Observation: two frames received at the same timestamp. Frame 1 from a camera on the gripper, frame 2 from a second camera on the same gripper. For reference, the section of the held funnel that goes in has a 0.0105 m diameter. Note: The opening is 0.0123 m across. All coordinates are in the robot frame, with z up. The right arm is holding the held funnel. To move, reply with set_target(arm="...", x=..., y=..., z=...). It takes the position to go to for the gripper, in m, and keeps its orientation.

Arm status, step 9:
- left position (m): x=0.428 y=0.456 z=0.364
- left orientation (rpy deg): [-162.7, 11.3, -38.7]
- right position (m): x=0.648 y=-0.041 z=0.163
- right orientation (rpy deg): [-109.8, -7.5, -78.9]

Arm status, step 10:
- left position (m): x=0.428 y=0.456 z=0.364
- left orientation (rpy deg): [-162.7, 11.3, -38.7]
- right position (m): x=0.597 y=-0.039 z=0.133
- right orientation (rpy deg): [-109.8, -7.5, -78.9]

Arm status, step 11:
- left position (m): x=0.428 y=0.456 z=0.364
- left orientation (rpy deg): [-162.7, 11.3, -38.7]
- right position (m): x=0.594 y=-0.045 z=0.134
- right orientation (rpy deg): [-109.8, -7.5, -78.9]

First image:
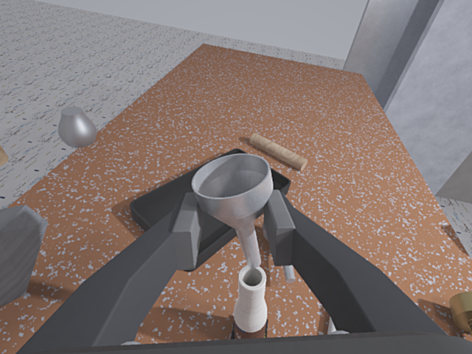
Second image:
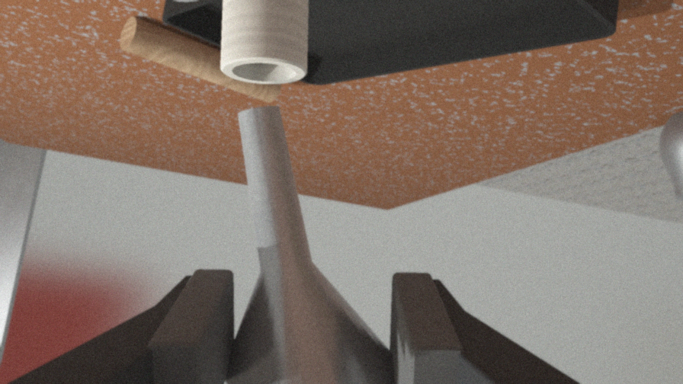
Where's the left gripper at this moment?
x=0.428 y=0.456 z=0.364
